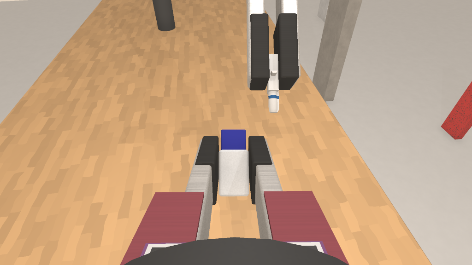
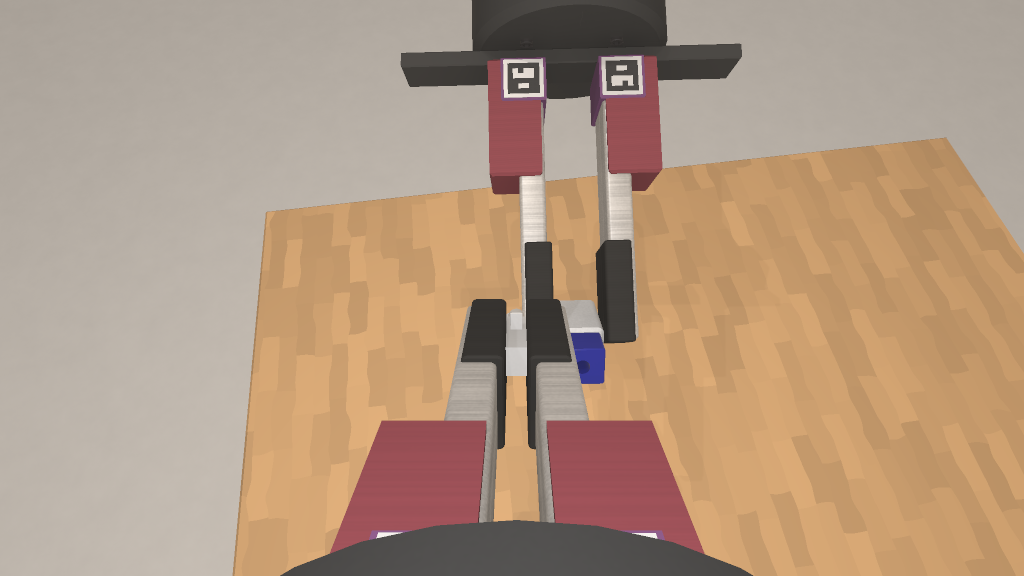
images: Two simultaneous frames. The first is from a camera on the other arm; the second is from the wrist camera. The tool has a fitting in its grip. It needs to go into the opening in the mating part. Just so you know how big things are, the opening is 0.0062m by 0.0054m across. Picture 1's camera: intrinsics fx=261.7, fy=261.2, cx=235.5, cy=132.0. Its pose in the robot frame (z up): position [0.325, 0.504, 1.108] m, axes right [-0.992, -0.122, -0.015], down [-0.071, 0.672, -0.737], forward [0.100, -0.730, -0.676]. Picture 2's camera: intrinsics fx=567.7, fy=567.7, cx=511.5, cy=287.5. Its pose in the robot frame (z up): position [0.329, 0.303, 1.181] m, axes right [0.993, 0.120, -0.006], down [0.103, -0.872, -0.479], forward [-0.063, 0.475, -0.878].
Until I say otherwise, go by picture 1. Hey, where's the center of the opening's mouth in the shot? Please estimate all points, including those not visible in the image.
(233, 130)
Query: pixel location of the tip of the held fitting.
(273, 112)
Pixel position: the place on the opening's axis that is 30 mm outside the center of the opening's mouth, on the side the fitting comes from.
(233, 87)
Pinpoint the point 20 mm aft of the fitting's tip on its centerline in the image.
(272, 78)
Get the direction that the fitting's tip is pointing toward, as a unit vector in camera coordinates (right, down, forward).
[0.01, 0.99, -0.11]
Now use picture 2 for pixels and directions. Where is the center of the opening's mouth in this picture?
(582, 367)
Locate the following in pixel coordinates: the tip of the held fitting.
(516, 314)
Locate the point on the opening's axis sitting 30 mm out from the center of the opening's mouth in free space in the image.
(593, 416)
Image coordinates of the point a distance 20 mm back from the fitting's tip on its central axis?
(516, 340)
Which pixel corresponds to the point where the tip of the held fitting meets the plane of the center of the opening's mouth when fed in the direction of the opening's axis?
(516, 305)
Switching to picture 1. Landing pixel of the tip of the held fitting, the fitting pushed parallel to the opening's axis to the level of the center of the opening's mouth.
(273, 124)
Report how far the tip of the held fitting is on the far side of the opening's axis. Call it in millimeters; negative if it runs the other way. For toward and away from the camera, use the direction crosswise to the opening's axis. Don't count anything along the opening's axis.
-22.6
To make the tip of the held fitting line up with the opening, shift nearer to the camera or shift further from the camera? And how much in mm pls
22.6 mm further
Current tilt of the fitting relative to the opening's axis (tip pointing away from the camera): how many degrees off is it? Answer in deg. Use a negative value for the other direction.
1
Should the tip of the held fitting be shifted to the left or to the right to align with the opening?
left
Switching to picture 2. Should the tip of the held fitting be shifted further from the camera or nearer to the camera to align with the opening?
further
